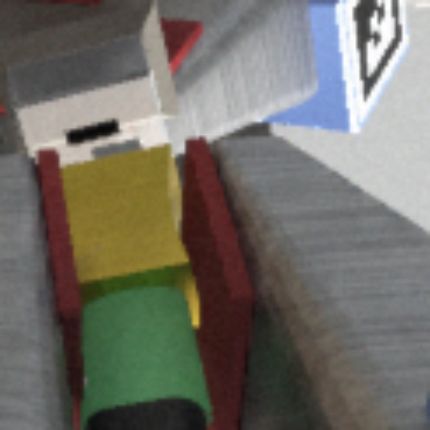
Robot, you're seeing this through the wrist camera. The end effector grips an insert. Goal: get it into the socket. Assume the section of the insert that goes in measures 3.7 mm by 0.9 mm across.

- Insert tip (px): (116, 147)
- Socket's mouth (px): (92, 132)
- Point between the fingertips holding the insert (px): (119, 237)
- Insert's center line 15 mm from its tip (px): (129, 275)
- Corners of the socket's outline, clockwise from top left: (64, 132), (116, 119), (119, 133), (68, 145)
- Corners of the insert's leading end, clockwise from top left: (91, 147), (139, 137), (142, 146), (93, 156)
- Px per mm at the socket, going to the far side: 10.1
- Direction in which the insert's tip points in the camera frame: [0.05, -0.62, 0.78]
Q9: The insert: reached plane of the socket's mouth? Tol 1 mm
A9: No
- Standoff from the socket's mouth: 6.7 mm
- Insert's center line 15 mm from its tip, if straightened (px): (141, 279)
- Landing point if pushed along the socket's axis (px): (107, 97)
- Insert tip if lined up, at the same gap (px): (100, 182)
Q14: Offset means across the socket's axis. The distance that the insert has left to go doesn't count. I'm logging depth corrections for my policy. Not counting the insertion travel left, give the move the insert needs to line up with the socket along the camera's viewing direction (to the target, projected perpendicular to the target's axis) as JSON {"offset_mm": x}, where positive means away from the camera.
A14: {"offset_mm": 3.1}
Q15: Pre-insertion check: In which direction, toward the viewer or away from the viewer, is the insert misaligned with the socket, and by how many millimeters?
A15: Toward the viewer, 3.1 mm
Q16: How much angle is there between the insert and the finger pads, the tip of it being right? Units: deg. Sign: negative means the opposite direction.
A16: +4
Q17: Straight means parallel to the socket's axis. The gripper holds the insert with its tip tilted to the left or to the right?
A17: The tip is tilted to the right.
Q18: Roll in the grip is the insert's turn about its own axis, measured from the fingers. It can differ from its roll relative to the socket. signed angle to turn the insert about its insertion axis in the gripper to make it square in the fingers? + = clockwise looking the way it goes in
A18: +12°
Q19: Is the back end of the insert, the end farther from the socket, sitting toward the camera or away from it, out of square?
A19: Toward the camera
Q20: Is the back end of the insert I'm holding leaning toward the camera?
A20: Yes.
